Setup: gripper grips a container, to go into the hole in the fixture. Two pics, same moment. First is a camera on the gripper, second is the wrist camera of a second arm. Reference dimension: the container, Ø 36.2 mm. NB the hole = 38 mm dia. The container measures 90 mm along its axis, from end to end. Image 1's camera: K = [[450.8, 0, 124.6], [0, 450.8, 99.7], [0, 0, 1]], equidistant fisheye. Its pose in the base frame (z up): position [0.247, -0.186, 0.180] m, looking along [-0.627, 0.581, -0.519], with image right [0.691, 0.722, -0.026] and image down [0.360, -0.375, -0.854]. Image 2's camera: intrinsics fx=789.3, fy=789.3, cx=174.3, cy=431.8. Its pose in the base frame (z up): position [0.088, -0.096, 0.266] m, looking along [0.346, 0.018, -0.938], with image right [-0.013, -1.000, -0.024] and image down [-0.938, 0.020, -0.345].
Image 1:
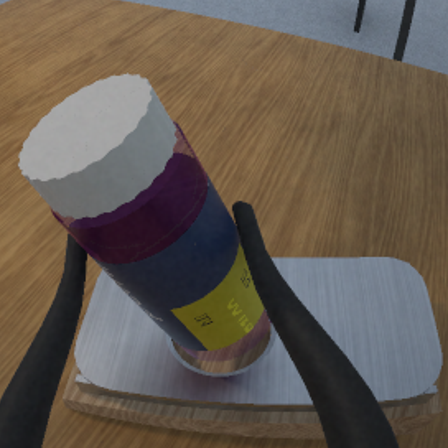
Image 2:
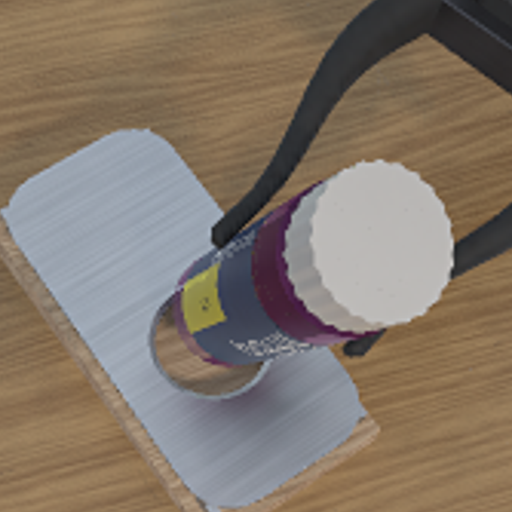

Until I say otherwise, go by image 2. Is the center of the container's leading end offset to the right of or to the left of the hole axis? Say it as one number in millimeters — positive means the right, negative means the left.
2.2
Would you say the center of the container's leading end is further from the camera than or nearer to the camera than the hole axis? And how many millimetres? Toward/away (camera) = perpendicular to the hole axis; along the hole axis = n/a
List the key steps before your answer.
Image 2: leading end at [225, 310], hole at [211, 340]
Image 1: leading end at [225, 316], hole at [221, 327]
Let g be the gap along the axis, d the offset away from image 2's camera, and s the offset to the right in image 2
s ≈ 2.2 mm
In image 2 it looks 9.8 mm out along the axis: 0.39 g + 0.92 d - 0.01 s = 9.8
In image 1 it looks 4.0 mm out along the axis: 0.51 g - 0.64 d - 0.58 s = 4.0
Solving: g = 15.5 mm, d = 4.1 mm
Answer: Further, 4.1 mm
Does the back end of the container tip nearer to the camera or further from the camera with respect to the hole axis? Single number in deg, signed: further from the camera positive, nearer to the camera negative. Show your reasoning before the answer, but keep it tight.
Leading end at [225, 310]
50 mm back along its center line: [296, 280]
If it were straight, that would be at [243, 229]
The difference has a component of 32.1 px nearer to the camera
At about 3.51 px/mm, that's 32.1 / 3.51 = 9.1 mm
Its back end leans asin(9.1 / 50) = 10° that way, so its leading end points further from the camera
Answer: -10
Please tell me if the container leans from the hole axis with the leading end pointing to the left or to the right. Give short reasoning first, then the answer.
Leading end at [225, 310]
50 mm back along its center line: [296, 280]
If it were straight, that would be at [243, 229]
The difference has a component of 62.9 px to the right
At about 3.91 px/mm, that's 62.9 / 3.91 = 16.1 mm
Its back end leans asin(16.1 / 50) = 19° that way, so its leading end points to the left
Answer: Left
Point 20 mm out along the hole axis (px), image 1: [223, 298]
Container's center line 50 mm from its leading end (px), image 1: [162, 233]
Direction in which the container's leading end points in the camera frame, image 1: [0.48, 0.76, 0.45]
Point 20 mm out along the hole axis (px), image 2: [216, 315]
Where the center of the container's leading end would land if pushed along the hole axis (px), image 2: [220, 330]
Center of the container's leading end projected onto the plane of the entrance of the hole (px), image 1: [223, 337]
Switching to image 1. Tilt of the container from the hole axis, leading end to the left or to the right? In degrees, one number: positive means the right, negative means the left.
21
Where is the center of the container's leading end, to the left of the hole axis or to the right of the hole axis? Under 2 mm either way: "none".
none
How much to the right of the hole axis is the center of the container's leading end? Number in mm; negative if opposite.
1.2
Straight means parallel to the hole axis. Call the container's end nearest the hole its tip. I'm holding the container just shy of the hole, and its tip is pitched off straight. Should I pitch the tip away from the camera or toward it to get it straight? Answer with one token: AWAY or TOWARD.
TOWARD
